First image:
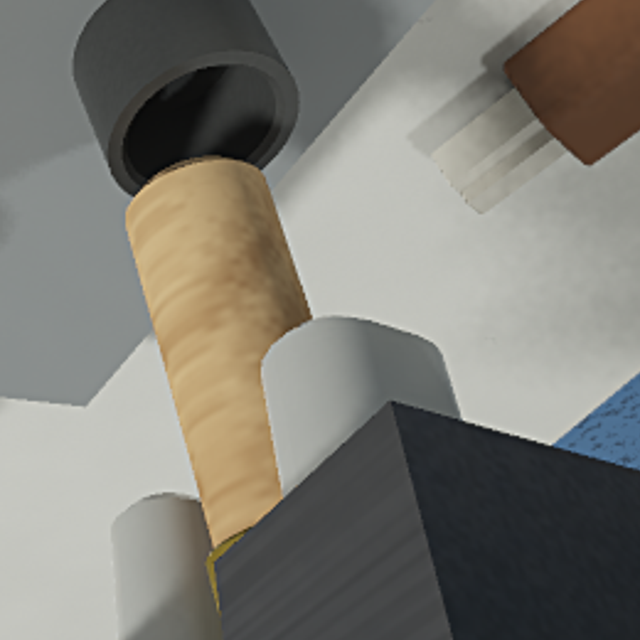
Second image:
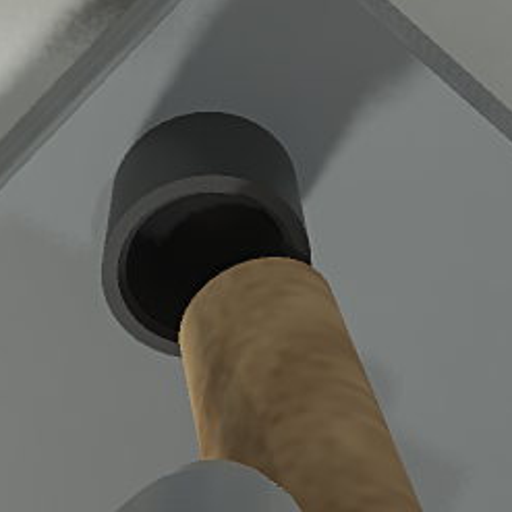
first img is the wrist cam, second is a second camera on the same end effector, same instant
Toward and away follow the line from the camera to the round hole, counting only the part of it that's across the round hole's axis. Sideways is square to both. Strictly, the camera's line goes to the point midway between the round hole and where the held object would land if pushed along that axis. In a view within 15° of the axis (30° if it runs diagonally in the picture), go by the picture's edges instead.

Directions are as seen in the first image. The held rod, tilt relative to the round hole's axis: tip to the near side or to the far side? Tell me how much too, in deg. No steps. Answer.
Near side, 8 degrees
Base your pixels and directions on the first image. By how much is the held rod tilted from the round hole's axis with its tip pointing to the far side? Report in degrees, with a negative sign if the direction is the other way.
-8
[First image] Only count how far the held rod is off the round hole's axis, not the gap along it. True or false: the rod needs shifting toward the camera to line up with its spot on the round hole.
True
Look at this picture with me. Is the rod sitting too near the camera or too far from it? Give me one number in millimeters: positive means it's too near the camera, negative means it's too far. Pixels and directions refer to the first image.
-4 mm
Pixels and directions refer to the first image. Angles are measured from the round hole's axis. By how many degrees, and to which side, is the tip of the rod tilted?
6° to the right
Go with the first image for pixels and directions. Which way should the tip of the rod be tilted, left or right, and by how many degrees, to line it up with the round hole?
Left, 6 degrees
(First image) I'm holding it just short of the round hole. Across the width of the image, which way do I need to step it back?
To the right.
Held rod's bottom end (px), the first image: (191, 190)
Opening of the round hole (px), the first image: (204, 133)
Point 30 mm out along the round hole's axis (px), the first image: (312, 359)
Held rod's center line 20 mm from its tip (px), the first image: (241, 355)
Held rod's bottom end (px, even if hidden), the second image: (254, 309)
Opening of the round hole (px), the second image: (207, 269)
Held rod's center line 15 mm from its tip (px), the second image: (292, 435)
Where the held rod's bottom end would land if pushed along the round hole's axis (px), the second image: (252, 291)
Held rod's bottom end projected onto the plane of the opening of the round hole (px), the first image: (183, 171)
